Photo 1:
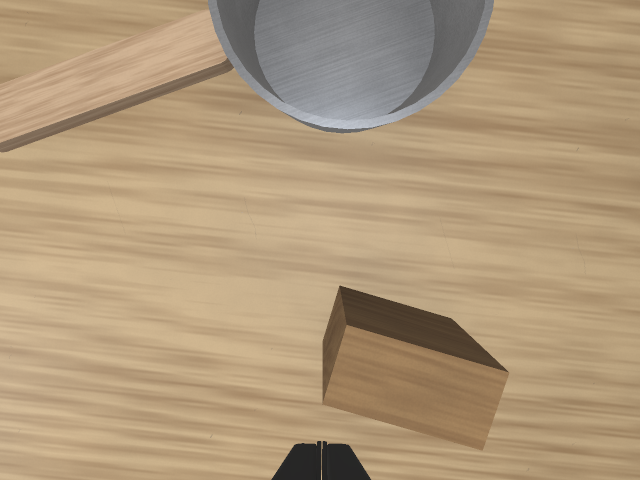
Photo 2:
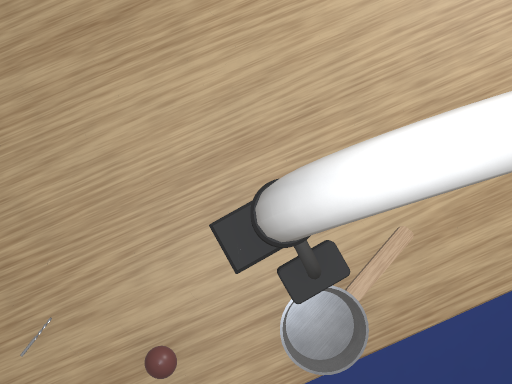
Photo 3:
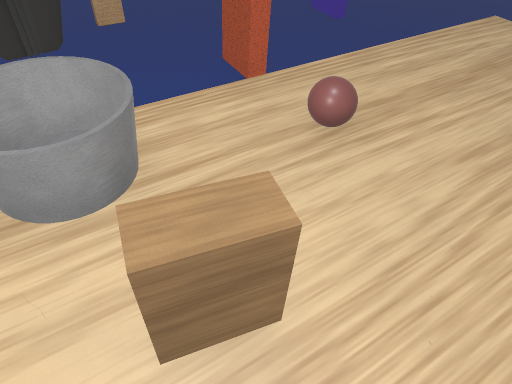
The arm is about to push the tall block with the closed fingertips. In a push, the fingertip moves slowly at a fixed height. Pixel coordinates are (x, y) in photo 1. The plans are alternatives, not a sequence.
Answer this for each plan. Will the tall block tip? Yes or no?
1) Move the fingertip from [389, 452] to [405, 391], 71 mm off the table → Yes
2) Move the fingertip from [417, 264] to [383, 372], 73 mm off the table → Yes
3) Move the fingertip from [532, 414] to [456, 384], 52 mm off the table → No
